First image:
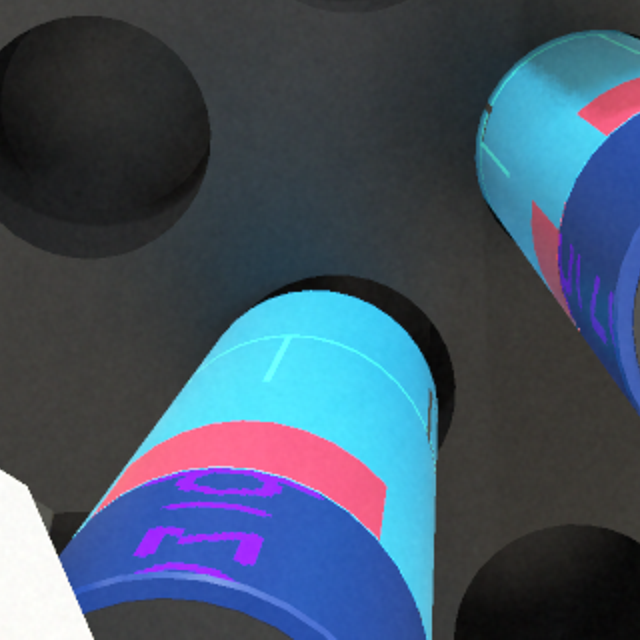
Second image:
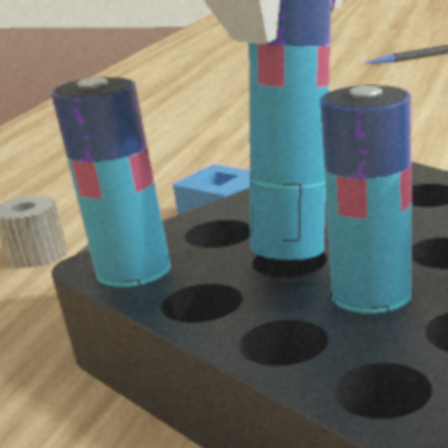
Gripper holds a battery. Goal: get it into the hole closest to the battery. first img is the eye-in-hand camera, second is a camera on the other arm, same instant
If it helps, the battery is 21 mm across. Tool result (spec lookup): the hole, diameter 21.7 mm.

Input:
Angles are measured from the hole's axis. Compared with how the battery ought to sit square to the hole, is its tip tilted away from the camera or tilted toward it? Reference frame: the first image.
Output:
Away from the camera
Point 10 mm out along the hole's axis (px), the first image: (340, 433)
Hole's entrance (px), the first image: (334, 392)
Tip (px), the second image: (287, 249)
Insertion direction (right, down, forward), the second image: [0.04, 0.82, 0.57]
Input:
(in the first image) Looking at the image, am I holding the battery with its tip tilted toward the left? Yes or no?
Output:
No
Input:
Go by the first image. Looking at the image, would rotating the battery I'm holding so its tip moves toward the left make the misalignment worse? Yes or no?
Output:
No
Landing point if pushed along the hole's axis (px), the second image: (288, 258)
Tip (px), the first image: (317, 409)
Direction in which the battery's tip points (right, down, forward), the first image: [0.12, -0.01, 0.99]
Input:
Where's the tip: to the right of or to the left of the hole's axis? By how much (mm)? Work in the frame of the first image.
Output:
Left, 1.7 mm
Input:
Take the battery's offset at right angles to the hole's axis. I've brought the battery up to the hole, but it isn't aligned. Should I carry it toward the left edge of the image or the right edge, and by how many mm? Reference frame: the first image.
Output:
The right edge, 1.7 mm
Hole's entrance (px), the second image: (289, 260)
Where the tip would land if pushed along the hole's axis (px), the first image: (316, 397)
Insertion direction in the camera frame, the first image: [0.00, -0.11, 0.99]
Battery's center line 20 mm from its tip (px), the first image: (294, 476)
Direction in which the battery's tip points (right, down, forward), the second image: [-0.05, 0.89, 0.46]
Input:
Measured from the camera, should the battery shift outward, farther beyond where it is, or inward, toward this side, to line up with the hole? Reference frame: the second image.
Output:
Inward
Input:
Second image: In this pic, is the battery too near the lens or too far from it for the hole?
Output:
Too far
